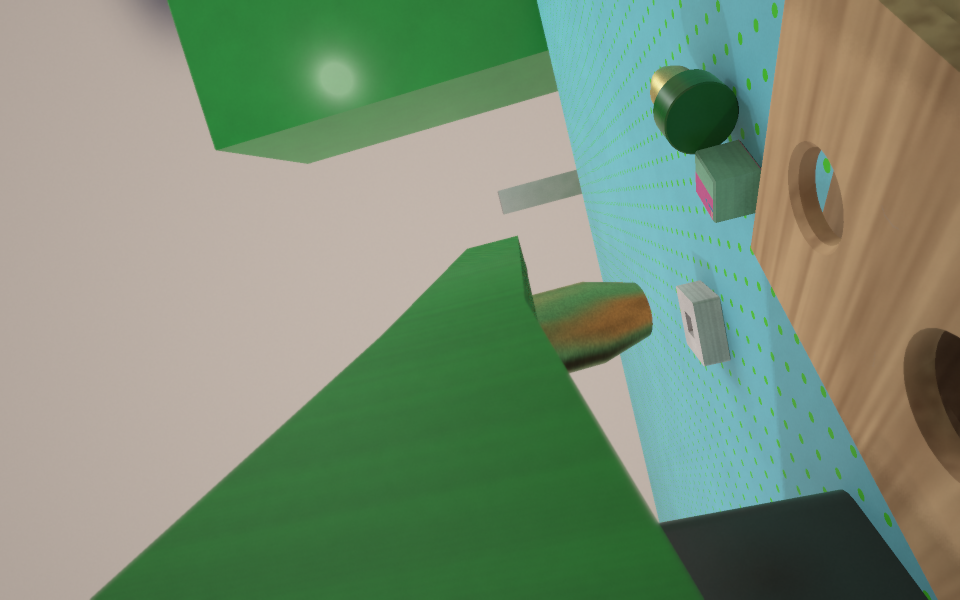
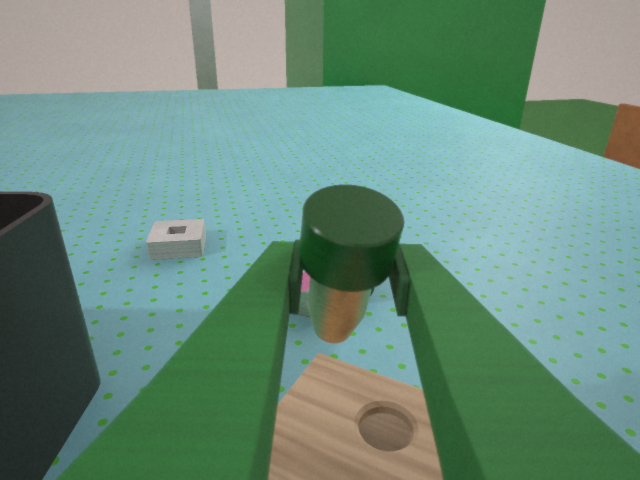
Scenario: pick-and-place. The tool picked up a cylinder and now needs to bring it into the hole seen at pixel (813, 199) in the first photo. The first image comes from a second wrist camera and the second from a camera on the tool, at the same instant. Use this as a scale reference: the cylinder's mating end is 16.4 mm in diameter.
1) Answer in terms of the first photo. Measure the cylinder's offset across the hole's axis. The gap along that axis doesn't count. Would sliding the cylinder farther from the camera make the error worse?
Yes
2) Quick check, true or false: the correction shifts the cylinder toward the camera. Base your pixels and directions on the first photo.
True
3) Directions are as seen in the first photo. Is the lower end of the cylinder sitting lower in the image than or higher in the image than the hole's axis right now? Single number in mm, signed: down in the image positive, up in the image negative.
+12
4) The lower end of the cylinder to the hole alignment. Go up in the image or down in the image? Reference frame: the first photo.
up
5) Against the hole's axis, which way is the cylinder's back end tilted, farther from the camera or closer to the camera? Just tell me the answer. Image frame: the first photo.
closer
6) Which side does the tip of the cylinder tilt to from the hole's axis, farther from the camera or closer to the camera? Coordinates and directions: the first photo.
farther
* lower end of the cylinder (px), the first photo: (639, 309)
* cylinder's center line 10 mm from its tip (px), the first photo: (591, 322)
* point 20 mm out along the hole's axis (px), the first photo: (692, 229)
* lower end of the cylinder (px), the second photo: (332, 327)
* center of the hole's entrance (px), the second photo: (386, 424)
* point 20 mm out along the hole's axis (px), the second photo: (391, 374)
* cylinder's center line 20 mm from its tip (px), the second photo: (341, 279)
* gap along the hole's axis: 30 mm
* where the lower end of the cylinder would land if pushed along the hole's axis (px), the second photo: (330, 404)
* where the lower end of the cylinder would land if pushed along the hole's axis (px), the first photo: (798, 272)
